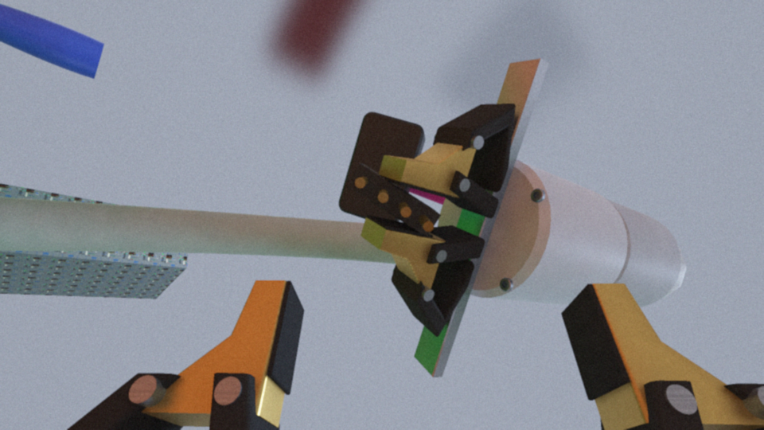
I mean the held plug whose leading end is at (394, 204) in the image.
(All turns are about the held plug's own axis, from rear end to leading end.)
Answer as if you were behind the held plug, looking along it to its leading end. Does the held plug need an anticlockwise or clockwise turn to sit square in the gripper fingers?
clockwise

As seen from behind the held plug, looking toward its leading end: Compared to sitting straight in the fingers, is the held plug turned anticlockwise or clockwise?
anticlockwise

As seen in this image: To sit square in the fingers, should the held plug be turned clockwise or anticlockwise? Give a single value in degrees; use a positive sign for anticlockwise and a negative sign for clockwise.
16
